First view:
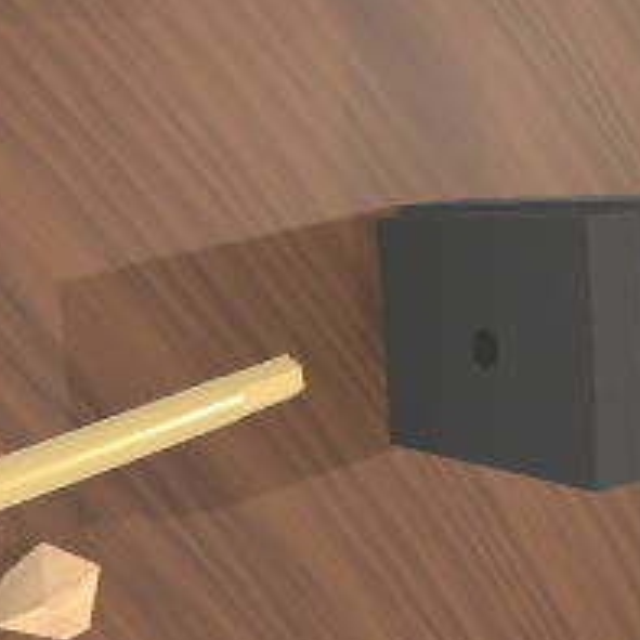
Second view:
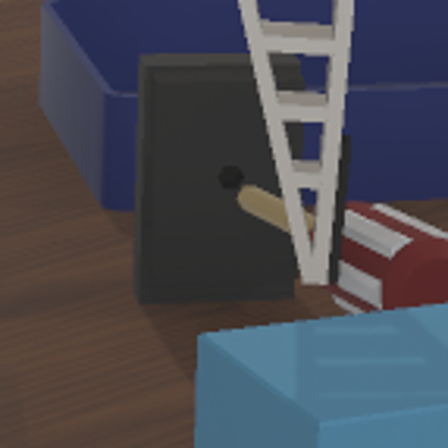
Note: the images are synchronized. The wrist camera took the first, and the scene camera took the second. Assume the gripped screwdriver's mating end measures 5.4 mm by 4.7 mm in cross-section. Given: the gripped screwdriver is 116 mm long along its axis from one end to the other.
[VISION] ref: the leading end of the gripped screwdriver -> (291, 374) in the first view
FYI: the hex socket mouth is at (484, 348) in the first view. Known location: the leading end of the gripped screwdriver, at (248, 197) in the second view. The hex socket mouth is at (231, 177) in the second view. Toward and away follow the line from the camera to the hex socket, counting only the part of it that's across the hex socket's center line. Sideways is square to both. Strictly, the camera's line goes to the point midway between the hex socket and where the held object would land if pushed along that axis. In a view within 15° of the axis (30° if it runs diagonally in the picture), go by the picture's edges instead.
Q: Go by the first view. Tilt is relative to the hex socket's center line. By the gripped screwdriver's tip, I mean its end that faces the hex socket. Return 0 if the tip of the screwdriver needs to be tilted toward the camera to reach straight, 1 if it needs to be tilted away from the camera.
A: 0

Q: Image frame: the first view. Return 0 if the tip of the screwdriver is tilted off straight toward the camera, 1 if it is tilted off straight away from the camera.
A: 1
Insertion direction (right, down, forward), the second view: [-0.22, -0.10, 0.97]

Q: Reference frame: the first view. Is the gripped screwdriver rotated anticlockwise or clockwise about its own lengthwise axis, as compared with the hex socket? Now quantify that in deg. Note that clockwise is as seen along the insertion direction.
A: Can't tell exactly from this view: probably between 14.0° clockwise and 18.0° anticlockwise. A closer look or another angle would help.
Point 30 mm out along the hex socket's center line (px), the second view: (251, 212)
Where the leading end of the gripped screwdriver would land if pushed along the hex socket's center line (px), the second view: (223, 154)

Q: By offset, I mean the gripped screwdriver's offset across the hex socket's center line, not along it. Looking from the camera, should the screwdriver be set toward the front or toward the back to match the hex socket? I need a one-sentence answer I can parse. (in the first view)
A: It should be set toward the back.
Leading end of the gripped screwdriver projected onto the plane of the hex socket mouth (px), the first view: (508, 336)
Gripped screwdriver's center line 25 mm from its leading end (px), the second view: (283, 215)

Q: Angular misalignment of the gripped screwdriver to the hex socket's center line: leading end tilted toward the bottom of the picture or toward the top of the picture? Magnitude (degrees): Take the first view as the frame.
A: 9.0° up
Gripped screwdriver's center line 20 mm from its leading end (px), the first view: (163, 423)
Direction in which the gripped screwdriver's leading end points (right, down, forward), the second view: [-0.36, 0.02, 0.93]
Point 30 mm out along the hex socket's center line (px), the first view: (311, 378)
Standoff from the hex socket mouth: 36.4 mm

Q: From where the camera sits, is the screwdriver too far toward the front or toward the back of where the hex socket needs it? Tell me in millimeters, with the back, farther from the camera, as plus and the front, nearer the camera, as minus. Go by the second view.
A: -5.5 mm

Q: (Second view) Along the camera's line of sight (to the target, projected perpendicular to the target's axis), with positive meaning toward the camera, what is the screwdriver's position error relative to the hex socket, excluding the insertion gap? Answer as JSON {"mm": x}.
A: {"mm": 5.5}

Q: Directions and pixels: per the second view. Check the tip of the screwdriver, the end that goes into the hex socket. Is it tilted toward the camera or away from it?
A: Away from it

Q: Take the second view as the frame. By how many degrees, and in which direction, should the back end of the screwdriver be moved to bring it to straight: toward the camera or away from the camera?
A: 1.6°, away from the camera
